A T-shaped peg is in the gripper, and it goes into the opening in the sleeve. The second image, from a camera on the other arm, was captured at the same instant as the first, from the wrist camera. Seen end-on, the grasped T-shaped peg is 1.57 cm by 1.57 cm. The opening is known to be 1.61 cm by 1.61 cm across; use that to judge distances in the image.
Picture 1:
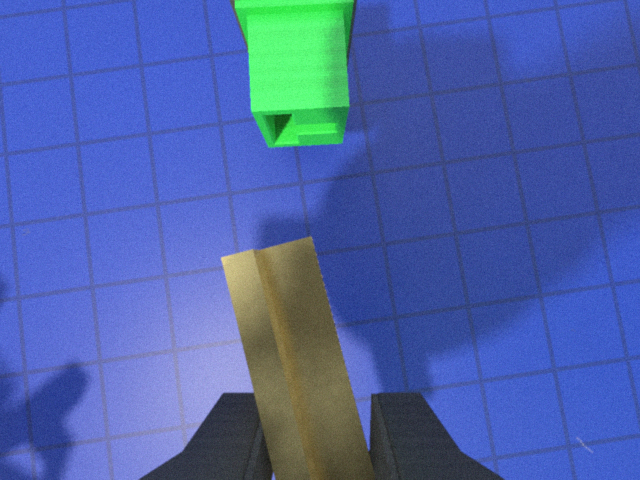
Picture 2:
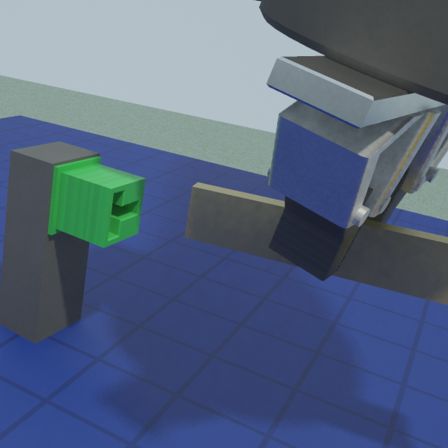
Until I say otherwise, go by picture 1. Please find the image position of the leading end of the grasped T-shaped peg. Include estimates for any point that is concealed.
(273, 247)

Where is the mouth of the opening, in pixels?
(303, 129)

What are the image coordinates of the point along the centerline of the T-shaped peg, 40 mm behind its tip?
(325, 451)

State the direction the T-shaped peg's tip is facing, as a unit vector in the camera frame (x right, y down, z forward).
[-0.26, -0.96, 0.06]

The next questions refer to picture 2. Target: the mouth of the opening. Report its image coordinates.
(125, 212)

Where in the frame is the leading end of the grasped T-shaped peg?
(196, 205)

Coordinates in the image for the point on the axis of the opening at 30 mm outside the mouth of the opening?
(203, 239)

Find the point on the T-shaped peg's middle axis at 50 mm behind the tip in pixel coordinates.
(374, 247)

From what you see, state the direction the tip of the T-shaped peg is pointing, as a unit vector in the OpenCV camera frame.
[-0.90, -0.21, 0.39]

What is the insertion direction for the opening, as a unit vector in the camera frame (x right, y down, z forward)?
[-0.79, -0.26, 0.56]

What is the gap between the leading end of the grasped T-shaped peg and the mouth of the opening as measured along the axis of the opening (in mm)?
29 mm

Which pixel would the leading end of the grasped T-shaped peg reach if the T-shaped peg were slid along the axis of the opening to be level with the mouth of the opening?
(118, 180)

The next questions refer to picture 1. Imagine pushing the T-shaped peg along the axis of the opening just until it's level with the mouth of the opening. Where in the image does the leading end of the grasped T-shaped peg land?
(266, 105)

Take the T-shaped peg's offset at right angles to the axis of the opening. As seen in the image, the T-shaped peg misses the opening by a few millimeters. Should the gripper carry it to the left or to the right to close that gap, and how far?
To the right, 8 mm

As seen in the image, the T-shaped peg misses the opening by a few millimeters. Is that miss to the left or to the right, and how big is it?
To the left, 8 mm

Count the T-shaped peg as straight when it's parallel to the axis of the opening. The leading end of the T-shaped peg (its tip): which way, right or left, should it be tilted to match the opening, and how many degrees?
Right, 12°

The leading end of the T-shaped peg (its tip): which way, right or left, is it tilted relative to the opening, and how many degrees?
Left, 12°

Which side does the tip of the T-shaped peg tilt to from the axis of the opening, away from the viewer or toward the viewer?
Away

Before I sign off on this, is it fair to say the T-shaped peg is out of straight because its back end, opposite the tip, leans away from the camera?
No

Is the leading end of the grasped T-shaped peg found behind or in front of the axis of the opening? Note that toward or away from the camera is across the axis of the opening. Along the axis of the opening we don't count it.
In front

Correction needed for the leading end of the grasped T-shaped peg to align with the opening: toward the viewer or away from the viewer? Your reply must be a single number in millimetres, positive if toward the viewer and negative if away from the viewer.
-12

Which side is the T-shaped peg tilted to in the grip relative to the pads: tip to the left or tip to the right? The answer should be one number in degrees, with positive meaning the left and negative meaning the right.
15

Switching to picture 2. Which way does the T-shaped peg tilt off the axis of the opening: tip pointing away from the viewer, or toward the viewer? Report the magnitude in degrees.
Toward, 11°
